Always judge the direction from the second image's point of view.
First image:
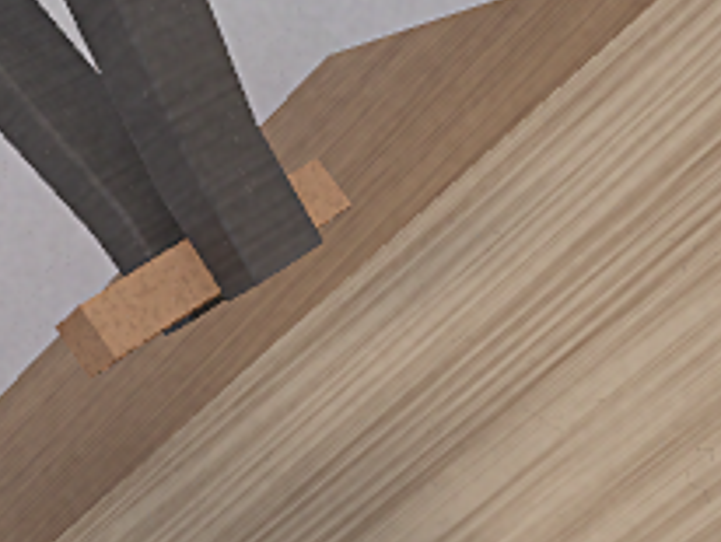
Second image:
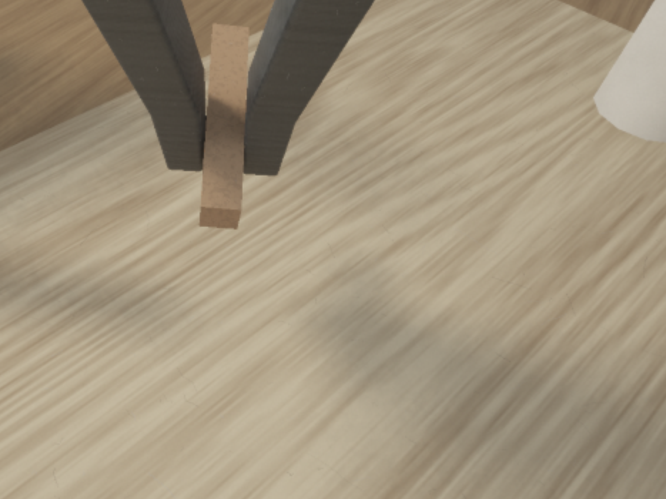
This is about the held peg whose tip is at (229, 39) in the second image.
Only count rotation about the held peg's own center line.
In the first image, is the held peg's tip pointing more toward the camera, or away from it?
Toward
